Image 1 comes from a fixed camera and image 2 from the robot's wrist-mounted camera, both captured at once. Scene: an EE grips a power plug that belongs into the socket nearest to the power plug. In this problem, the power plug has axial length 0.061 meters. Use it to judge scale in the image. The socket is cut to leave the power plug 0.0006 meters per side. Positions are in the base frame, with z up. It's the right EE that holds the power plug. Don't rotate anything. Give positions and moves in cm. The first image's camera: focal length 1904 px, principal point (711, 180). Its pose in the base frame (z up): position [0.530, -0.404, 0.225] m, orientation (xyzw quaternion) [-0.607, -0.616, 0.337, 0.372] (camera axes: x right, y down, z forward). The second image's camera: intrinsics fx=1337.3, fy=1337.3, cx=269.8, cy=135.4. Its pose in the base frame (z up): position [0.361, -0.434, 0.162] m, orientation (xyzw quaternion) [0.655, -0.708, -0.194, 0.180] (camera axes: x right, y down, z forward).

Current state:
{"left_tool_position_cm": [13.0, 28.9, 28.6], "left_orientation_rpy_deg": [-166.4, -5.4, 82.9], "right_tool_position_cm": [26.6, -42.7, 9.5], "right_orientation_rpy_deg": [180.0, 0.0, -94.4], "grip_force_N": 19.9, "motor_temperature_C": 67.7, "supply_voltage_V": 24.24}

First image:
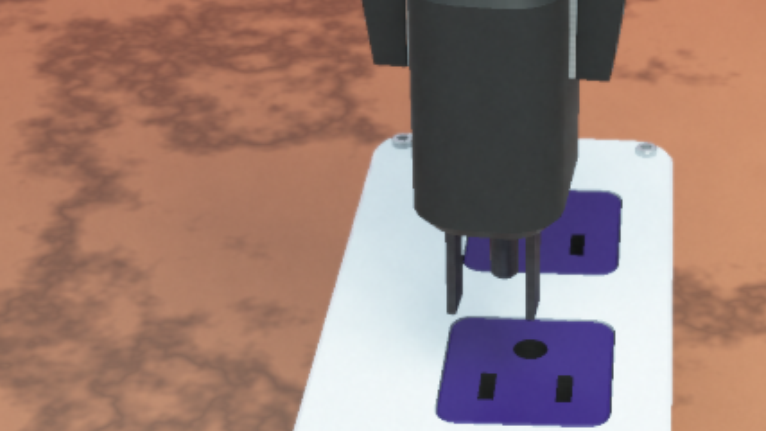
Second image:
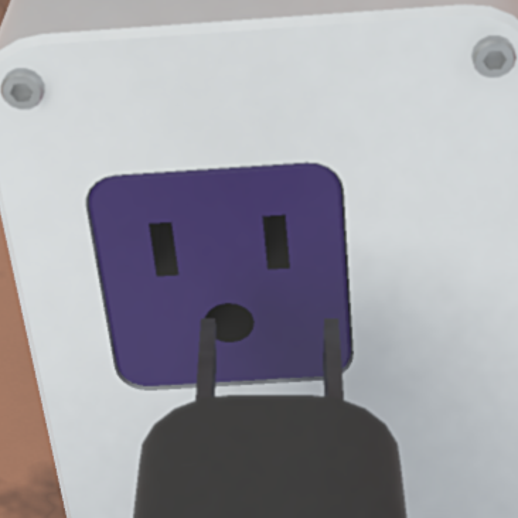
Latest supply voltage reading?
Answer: 24.24 V
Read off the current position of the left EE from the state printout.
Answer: [13.0, 28.9, 28.6]
